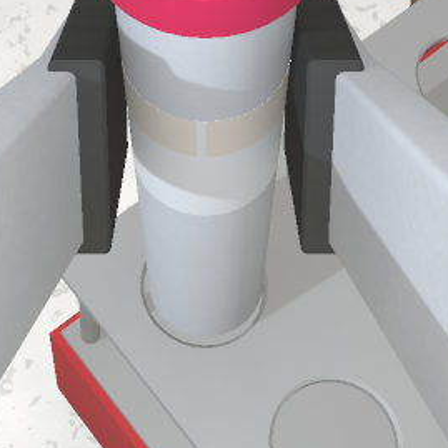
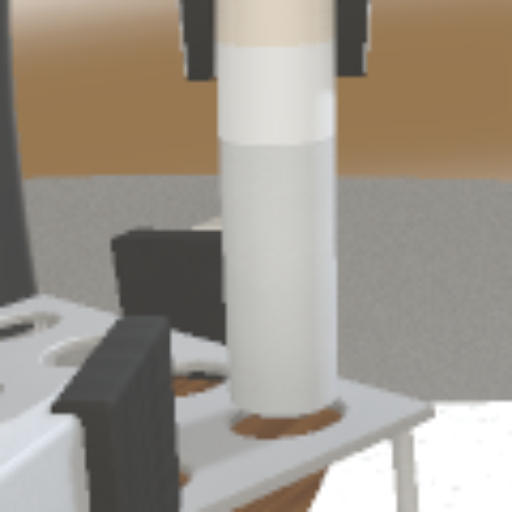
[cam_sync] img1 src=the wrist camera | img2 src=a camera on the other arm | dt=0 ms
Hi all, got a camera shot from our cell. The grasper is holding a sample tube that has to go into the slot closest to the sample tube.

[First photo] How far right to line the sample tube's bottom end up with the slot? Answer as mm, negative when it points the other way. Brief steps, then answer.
Tip at [205, 283], slot at [204, 284]
Gap along the axis ≈ 3.6 mm
Pushed straight in, it lands at [204, 288]
Its miss has a component of 1.2 px right
Scale that way ≈ 4.6 px/mm
Offset = 1.2 / 4.6 = 0.3 mm
Answer: -0.3
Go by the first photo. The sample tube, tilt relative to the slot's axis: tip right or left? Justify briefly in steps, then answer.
Tip at [205, 283]
50 mm back along its center line: [205, 177]
If it were straight, that would be at [230, 193]
The difference has a component of 27.9 px left
At about 5.73 px/mm, that's 27.9 / 5.73 = 4.9 mm
Its tail end leans asin(4.9 / 50) = 6° that way, so its tip points right
Answer: right
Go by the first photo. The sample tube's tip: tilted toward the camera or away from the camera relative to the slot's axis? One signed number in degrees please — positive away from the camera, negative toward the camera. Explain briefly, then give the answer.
If it were straight, the sample tube would be seen about 19° from end-on
It's seen about 21° from end-on
Its tail end leans 21 - 19 = 2° away from the camera, so its tip points toward the camera
Answer: -2
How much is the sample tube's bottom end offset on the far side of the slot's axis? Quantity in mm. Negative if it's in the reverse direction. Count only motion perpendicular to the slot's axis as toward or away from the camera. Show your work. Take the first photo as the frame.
The first photo: tip at [205, 283], slot at [204, 284]
The second photo: tip at [283, 398], slot at [285, 414]
Let g be the gap along the axis, d the offset away from the first photo's camera, and s the offset to the right in the first photo
s ≈ 0.3 mm
In the first photo it looks 0.2 mm out along the axis: 0.32 g + 0.95 d = 0.2
In the second photo it looks 3.7 mm out along the axis: 0.93 g - 0.34 d + 0.1 s = 3.7
Solving: g = 3.6 mm, d = -1.0 mm
Answer: -1.0
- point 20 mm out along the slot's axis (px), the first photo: [212, 253]
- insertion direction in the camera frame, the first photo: [-0.09, 0.47, 0.88]
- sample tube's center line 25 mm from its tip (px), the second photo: [280, 292]
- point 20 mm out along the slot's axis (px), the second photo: [275, 329]
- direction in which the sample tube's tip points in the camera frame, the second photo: [-0.01, 0.90, 0.43]
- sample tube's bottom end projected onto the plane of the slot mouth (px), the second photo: [285, 412]
